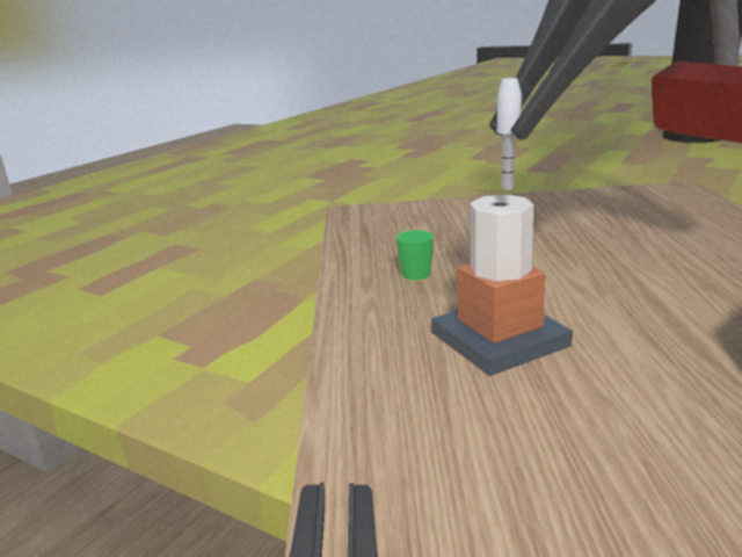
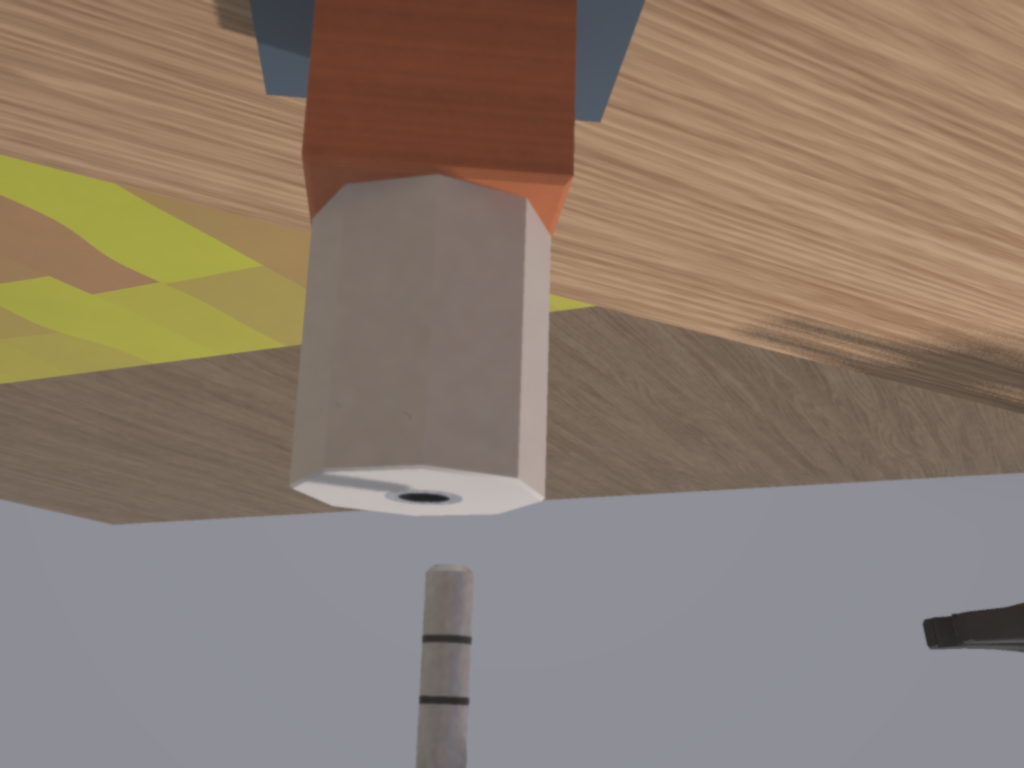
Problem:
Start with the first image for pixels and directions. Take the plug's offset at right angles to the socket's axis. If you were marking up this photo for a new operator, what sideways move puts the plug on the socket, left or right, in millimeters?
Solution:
Left, 4 mm

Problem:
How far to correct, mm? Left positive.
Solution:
4 mm

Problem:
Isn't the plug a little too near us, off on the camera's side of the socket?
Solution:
Yes

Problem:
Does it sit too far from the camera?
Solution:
No.
